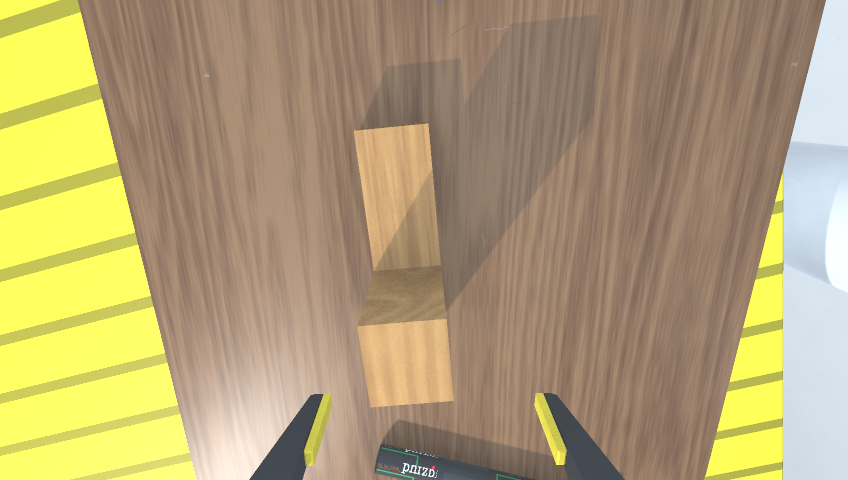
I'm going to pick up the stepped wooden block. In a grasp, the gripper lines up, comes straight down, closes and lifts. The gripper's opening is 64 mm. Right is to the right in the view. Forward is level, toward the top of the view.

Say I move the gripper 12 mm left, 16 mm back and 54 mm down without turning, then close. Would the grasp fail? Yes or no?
No
